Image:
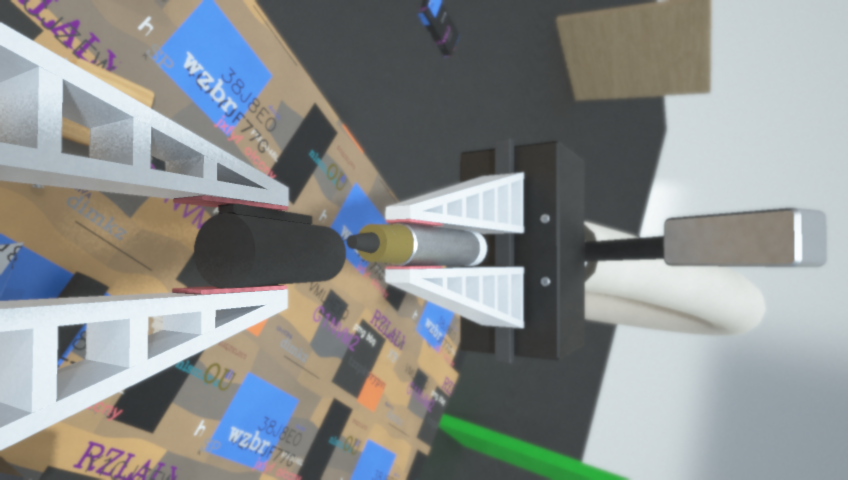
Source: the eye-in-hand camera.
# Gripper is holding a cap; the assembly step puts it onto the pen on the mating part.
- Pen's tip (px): (351, 241)
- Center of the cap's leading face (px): (321, 253)
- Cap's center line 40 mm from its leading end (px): (234, 251)
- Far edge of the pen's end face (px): (346, 241)
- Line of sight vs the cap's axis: 31 degrees
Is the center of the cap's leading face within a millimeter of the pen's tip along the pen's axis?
No
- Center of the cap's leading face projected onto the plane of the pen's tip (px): (344, 254)
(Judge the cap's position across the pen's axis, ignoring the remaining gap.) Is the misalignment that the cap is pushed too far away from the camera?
Yes
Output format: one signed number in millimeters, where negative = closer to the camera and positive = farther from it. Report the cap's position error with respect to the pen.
3
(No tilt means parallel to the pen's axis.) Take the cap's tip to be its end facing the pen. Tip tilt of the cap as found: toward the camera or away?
As found, the tip is tilted 11° away from the camera.
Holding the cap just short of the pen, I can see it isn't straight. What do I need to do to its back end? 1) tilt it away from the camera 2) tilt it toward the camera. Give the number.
1
